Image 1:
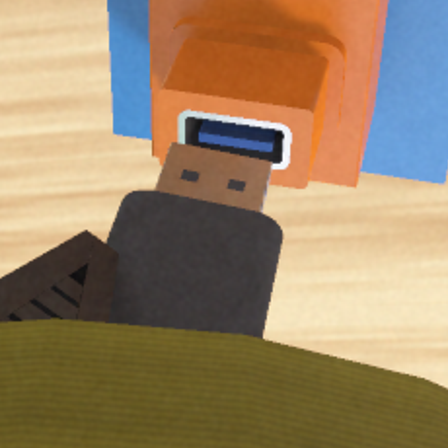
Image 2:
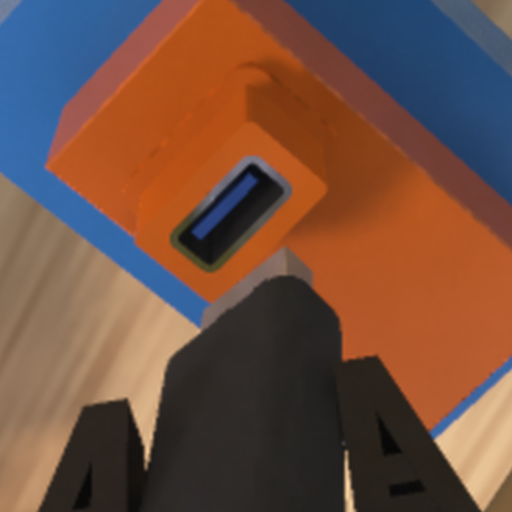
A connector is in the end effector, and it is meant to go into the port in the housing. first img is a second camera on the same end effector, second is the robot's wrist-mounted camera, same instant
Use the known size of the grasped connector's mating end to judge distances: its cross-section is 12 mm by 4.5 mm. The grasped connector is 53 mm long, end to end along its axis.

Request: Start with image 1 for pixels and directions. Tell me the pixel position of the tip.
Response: x=220, y=165
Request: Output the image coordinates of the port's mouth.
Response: x=233, y=140
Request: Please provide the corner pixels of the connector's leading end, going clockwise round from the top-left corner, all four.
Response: x=171, y=140, x=273, y=160, x=267, y=190, x=168, y=170
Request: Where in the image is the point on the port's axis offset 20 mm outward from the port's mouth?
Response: x=196, y=237
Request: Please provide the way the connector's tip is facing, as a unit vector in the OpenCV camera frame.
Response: [0.16, -0.66, 0.74]
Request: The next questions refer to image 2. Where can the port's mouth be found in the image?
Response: x=230, y=214
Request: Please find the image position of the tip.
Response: x=257, y=291
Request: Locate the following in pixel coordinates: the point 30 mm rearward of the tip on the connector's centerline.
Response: x=244, y=447
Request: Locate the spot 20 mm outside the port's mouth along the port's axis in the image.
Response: x=229, y=293
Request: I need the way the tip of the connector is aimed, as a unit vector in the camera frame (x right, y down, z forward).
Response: [-0.03, -0.42, 0.91]
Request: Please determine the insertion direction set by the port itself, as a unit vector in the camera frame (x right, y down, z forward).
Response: [-0.09, -0.41, 0.91]
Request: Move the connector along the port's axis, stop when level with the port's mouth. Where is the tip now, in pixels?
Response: x=256, y=244
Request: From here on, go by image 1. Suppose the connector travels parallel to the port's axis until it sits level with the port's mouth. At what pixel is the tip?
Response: x=241, y=110
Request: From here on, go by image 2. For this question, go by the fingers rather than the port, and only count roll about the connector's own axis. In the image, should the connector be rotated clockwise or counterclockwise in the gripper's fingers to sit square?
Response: clockwise
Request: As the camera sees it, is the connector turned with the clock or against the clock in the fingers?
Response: against
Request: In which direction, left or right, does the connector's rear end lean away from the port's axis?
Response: Left
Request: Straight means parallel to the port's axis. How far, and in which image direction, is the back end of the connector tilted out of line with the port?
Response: 3° to the left
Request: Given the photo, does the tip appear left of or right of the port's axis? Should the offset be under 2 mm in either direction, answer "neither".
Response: Right
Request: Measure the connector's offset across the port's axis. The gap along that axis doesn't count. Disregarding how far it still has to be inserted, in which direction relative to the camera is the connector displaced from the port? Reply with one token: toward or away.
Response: away
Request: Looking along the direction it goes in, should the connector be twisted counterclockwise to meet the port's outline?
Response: Yes.
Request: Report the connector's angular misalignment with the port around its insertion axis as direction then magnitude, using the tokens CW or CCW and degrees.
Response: CW 6
